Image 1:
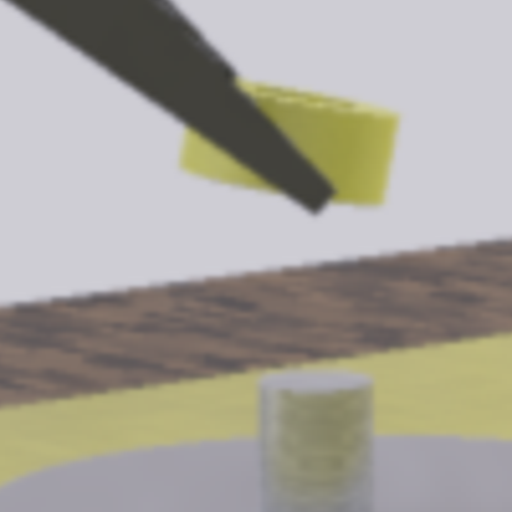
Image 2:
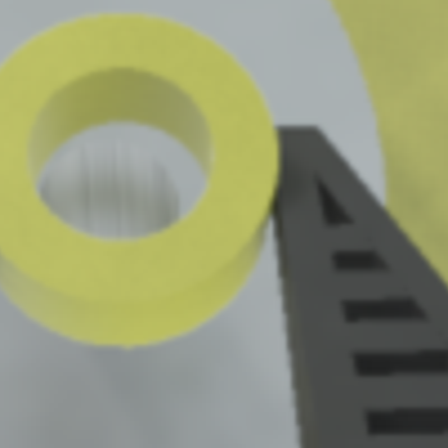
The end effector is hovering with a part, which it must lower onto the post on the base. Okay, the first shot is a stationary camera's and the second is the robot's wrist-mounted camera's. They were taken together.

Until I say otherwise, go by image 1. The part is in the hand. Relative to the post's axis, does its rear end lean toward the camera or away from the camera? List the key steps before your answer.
If it were straight, the part would be seen about 82° from end-on
It's seen about 85° from end-on
Its rear end leans 85 - 82 = 3° away from the camera, so its bottom points toward the camera
So: away
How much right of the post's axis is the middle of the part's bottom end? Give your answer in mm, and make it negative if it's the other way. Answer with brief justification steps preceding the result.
Bottom at (280,186), post at (315,380)
Gap along the axis ≈ 24.4 mm
Pushed straight on, it lands at (283,381)
Its miss has a component of 32.5 px left
Scale that way ≈ 8.12 px/mm
Offset = 32.5 / 8.12 = 4.0 mm
So: -4.0
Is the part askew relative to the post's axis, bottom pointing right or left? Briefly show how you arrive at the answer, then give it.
Bottom at (280,186)
10 mm back along its center line: (295,107)
If it were straight, that would be at (279,106)
The difference has a component of 15.5 px right
At about 8.16 px/mm, that's 15.5 / 8.16 = 1.9 mm
Its rear end leans asin(1.9 / 10) = 11° that way, so its bottom points left
So: left
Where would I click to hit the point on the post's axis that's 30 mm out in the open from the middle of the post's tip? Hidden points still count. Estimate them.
(312,140)
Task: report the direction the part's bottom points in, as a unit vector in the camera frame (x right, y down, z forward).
[-0.17, 0.98, 0.09]
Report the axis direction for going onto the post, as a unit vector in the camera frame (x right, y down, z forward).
[0.03, 0.99, 0.12]
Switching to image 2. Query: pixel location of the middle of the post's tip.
(108,210)
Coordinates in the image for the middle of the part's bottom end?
(122,203)
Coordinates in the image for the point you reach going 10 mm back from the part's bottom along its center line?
(120,159)
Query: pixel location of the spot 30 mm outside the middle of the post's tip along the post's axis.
(121,145)
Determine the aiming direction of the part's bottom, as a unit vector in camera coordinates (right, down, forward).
[0.00, 0.49, 0.87]
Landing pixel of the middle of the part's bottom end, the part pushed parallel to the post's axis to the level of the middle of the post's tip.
(111,250)
